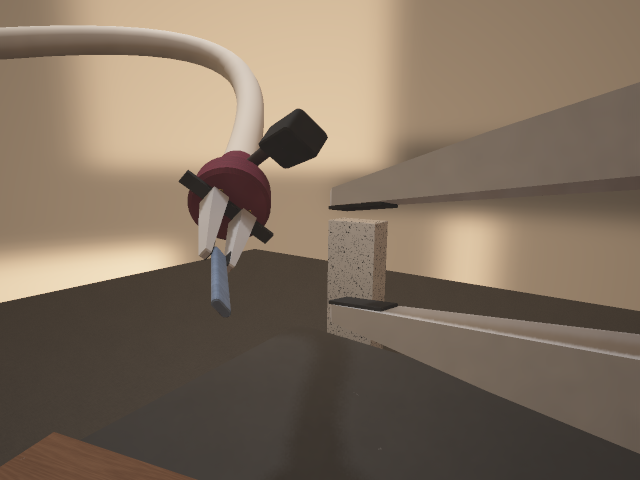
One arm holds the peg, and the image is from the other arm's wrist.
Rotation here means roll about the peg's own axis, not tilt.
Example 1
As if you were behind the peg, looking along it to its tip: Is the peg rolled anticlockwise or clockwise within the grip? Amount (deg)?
anticlockwise, 16°
